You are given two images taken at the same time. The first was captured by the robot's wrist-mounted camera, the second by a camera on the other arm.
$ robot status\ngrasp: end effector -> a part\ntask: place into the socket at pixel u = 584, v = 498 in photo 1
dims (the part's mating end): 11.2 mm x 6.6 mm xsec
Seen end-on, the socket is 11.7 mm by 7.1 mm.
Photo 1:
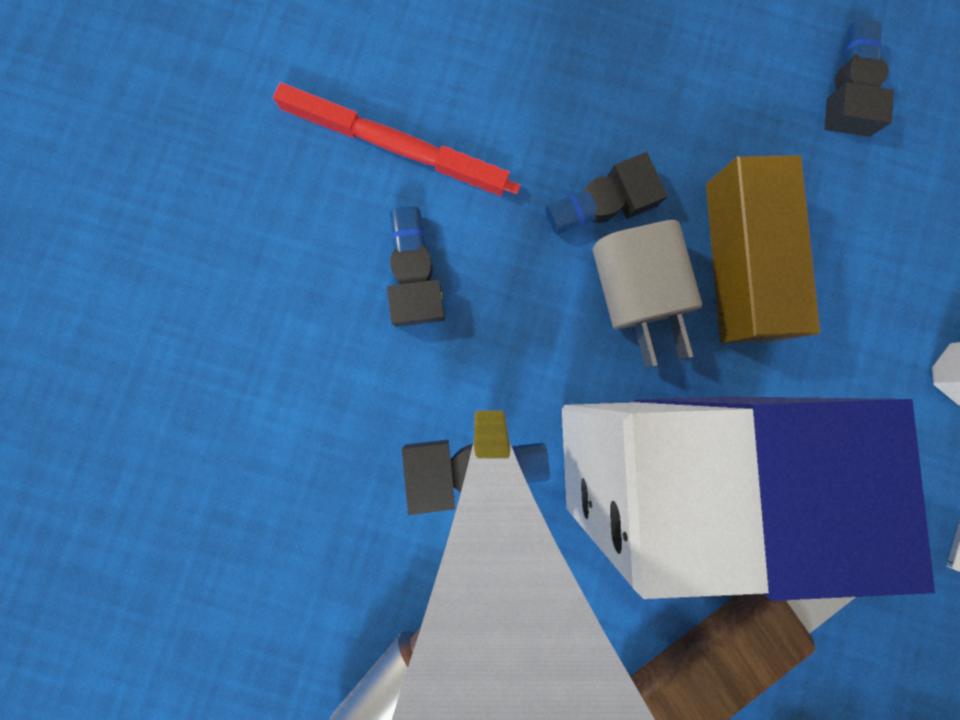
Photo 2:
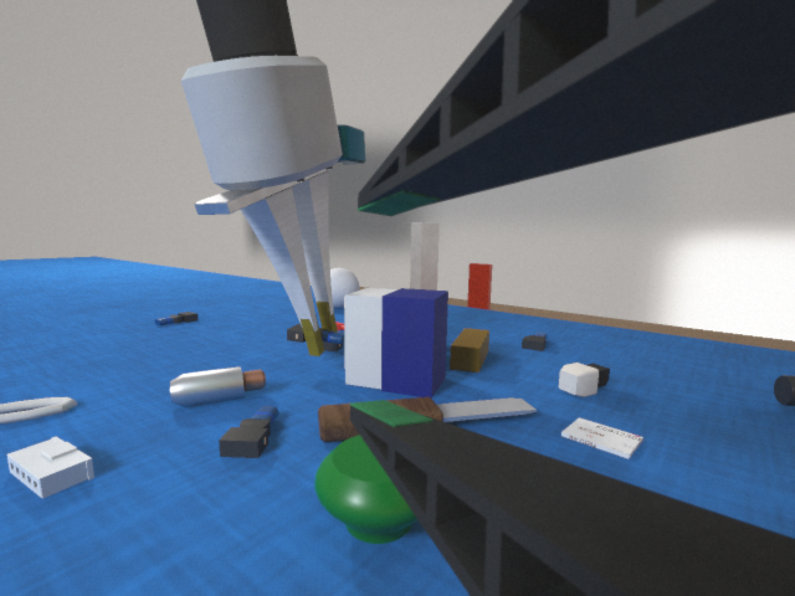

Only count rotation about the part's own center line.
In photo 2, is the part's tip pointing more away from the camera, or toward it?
toward
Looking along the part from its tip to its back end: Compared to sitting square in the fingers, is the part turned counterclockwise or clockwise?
clockwise
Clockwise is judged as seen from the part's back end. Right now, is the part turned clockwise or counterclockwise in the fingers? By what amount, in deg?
counterclockwise, 17°
